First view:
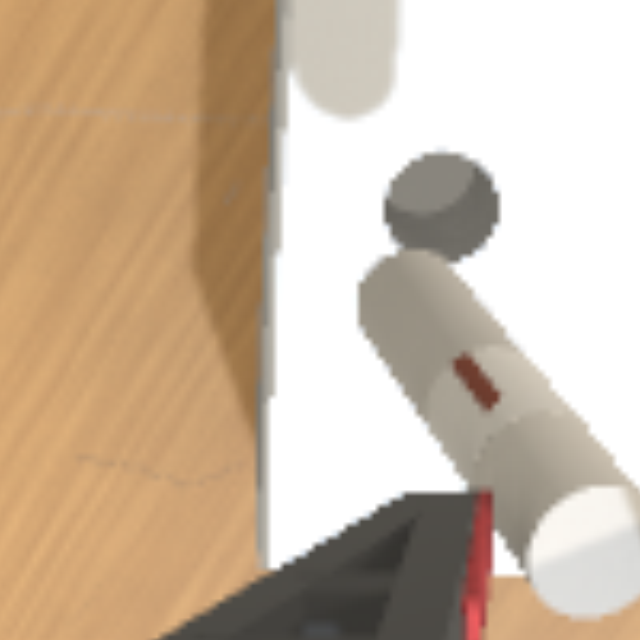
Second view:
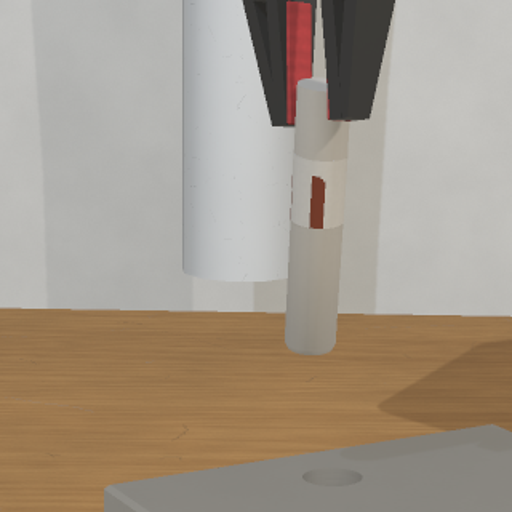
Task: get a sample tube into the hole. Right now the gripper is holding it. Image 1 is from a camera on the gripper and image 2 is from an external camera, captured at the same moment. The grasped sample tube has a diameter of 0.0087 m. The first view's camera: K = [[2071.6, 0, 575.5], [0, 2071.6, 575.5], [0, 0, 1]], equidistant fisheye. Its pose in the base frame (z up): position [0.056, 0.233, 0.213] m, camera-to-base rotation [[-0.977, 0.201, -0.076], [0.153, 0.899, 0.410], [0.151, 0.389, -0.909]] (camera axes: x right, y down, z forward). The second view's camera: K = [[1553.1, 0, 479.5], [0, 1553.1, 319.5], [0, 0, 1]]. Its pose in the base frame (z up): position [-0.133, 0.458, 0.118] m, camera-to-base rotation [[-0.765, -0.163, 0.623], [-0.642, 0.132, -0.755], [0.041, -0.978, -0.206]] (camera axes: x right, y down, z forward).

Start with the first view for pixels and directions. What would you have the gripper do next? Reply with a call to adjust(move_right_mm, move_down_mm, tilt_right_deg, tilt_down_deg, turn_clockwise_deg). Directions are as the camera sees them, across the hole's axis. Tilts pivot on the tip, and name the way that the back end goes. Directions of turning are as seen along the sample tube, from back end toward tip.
adjust(4.9, -1.8, -10, -5, 0)
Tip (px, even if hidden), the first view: (405, 297)
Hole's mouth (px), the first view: (441, 208)
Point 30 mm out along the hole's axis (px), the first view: (478, 298)
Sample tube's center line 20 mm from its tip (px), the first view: (477, 392)
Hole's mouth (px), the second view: (332, 477)
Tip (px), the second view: (309, 346)
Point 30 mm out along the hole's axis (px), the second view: (336, 305)
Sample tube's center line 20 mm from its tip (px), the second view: (316, 235)
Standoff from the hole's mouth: 22.3 mm
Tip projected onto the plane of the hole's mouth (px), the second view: (307, 471)
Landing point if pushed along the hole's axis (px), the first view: (387, 231)
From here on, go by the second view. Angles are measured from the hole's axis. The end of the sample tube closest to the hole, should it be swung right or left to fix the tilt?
It should be swung right.
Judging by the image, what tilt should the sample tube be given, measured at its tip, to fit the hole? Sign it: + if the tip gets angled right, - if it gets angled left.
2°
